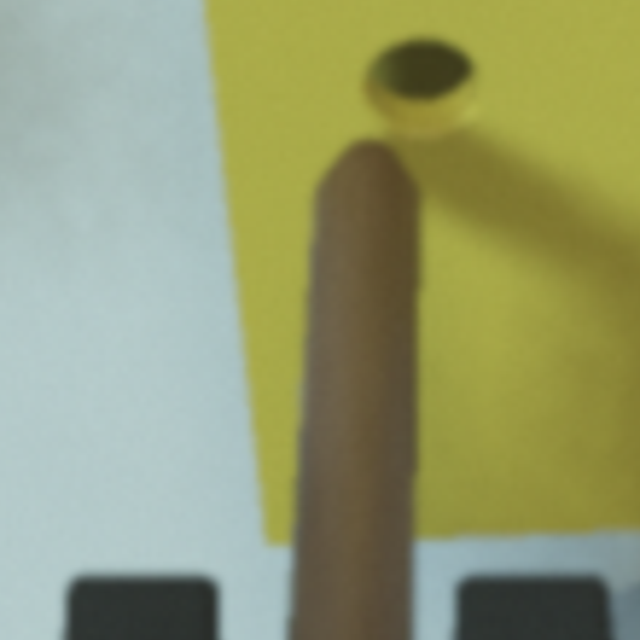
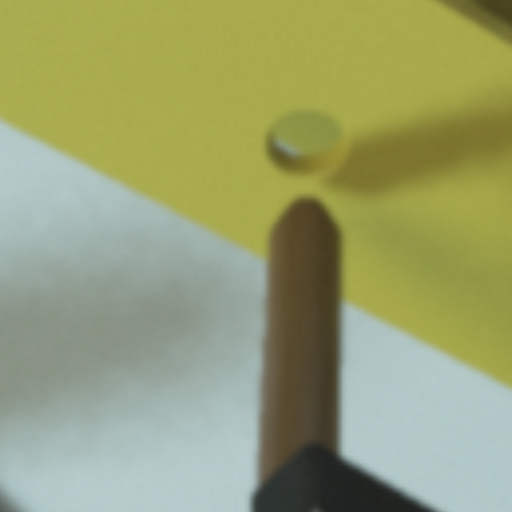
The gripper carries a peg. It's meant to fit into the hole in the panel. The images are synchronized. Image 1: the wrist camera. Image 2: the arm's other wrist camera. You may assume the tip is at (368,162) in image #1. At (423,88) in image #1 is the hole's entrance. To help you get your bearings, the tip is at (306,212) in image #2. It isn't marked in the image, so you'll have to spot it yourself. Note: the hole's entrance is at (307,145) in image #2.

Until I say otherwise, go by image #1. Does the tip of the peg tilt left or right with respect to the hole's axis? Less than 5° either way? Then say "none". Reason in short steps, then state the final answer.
Tip at (368,162)
30 mm back along its center line: (354,519)
If it were straight, that would be at (370,525)
The difference has a component of 15.8 px left
At about 20.09 px/mm, that's 15.8 / 20.09 = 0.8 mm
Its tail end leans asin(0.8 / 30) = 2° that way, so its tip points right
=> none

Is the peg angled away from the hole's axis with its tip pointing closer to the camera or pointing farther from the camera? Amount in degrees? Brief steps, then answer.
If it were straight, the peg would be seen about 37° from end-on
It's seen about 36° from end-on
Its tail end leans 37 - 36 = 1° closer to the camera, so its tip points farther from the camera
=> Farther, 1°

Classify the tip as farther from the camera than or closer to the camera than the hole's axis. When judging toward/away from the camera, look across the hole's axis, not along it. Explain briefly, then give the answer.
Image #1: tip at (368,162), hole at (423,88)
Image #2: tip at (306,212), hole at (307,145)
Let g be the gap along the axis, d the offset away from image #1's camera, and s the offset to the right in image #1
s ≈ -3.2 mm
In image #1 it looks 4.1 mm out along the axis: 0.58 g + 0.81 d + 0.01 s = 4.1
In image #2 it looks -0.2 mm across the axis (right is positive): 0.8 d + 0.6 s = -0.2
Solving: g = 4.1 mm, d = 2.2 mm
=> Farther

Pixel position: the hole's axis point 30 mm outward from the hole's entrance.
(433,436)

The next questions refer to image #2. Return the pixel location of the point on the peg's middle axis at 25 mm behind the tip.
(300,419)

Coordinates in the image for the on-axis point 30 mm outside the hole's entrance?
(311,385)

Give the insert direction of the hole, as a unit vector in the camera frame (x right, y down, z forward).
[0.01, -0.69, 0.73]

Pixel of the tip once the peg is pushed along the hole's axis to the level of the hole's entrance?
(306,183)

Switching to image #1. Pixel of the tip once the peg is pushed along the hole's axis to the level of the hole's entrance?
(368,120)
